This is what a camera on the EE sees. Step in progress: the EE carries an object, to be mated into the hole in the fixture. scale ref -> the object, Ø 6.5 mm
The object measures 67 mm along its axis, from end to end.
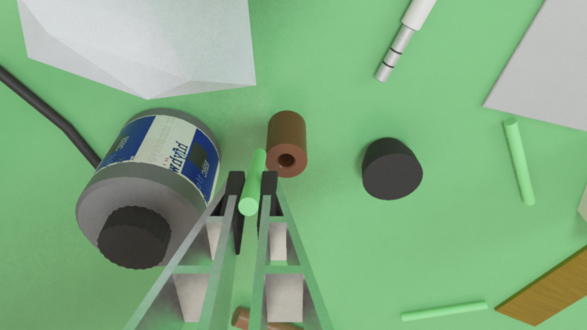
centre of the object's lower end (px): (259,154)
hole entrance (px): (286,161)
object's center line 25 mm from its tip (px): (256,169)
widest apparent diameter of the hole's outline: 17 px
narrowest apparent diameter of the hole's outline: 13 px
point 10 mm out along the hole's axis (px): (285,173)
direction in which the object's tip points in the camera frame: [-0.02, -0.28, 0.96]
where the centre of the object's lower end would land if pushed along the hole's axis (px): (260,151)
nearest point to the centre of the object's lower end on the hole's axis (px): (286,164)
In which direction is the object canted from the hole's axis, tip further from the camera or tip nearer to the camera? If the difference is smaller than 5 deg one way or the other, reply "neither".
further
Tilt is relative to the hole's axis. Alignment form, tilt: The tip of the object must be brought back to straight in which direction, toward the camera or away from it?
The tip must be brought back 21° toward the camera.
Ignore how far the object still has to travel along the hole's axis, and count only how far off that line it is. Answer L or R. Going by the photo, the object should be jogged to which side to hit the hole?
R
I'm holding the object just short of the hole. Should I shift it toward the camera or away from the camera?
I should shift it away from the camera.
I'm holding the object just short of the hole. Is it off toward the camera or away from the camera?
It's off toward the camera.
